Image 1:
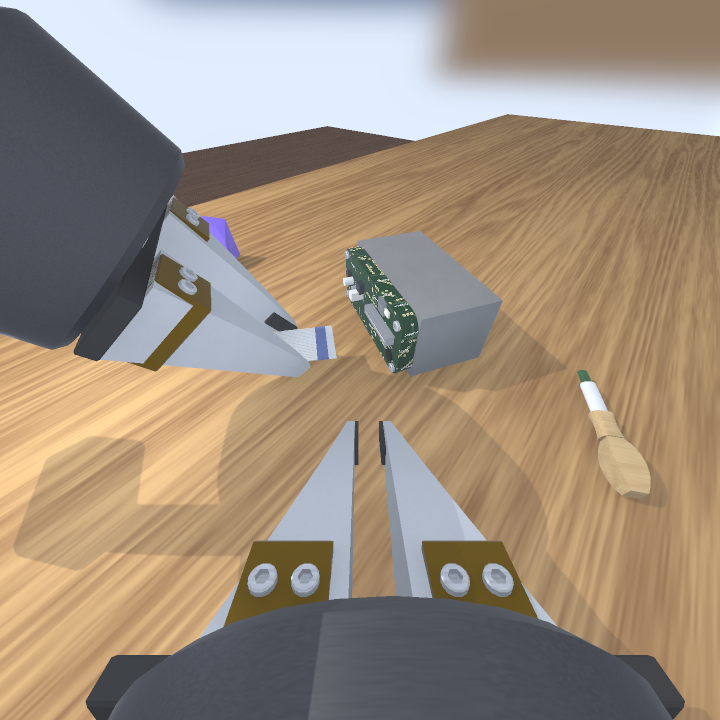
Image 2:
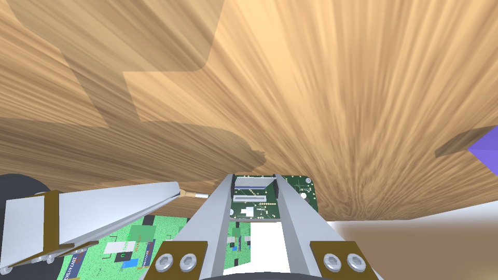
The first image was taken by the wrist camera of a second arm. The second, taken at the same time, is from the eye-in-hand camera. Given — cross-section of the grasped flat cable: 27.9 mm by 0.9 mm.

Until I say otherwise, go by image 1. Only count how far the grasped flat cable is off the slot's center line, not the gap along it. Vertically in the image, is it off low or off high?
Low

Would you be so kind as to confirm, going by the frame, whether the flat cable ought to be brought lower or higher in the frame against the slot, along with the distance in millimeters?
Higher, 3.7 mm

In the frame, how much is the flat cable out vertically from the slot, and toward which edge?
3.7 mm, toward the bottom edge

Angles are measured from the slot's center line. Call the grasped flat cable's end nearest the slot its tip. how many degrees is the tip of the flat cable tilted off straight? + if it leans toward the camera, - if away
+8°

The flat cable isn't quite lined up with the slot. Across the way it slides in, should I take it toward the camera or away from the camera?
toward

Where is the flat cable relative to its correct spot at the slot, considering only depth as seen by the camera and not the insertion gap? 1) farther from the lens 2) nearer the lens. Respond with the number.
1

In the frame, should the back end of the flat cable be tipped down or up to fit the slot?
down
